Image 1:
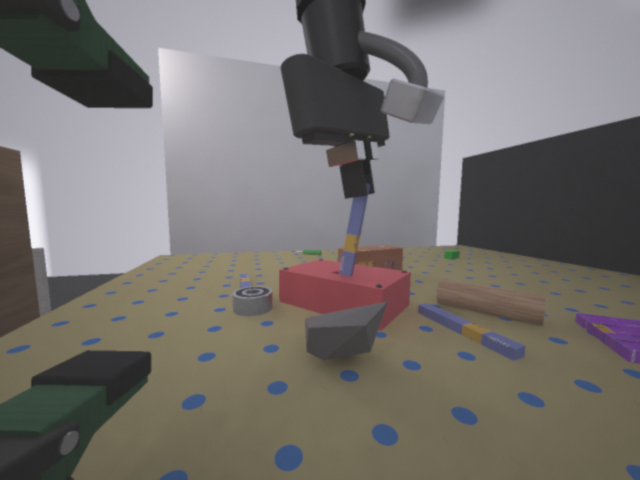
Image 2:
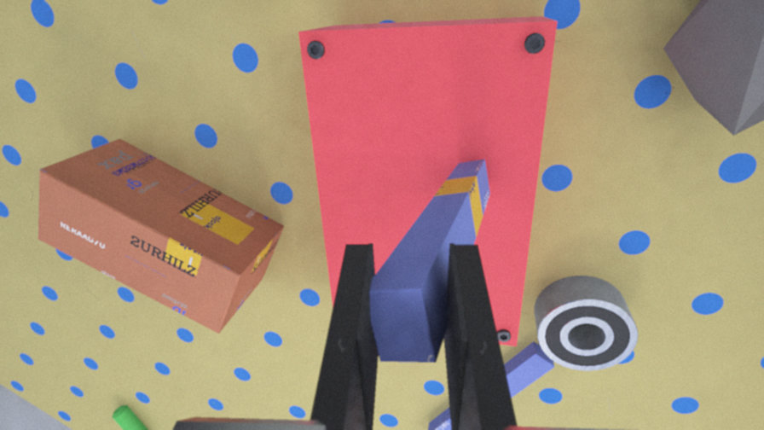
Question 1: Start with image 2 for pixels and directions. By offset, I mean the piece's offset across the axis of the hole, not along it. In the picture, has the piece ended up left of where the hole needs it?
No
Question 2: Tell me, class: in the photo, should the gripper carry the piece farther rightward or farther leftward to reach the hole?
It should carry it farther leftward.
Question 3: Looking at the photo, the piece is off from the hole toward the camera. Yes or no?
Yes
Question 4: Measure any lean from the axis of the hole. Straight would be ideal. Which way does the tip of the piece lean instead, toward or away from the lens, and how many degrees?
Away from the lens, 7.2°
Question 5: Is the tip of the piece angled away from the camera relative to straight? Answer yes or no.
yes
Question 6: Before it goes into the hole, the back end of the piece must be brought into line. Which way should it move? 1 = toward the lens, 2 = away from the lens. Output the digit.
2
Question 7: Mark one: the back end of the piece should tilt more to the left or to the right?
right
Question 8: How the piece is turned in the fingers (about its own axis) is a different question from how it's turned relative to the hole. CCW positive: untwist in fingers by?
-11.2°
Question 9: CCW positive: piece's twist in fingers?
+11.2°
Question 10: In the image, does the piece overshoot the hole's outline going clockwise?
No.
